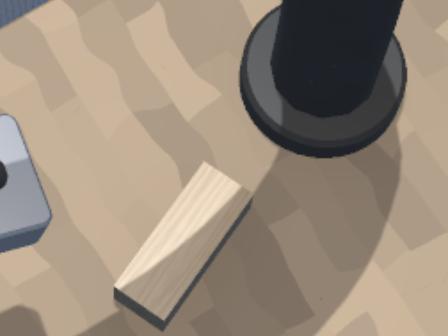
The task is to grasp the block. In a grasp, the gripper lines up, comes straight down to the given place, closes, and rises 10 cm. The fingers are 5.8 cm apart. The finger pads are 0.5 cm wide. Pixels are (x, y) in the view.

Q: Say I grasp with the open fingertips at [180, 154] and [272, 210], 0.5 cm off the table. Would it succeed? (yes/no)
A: no
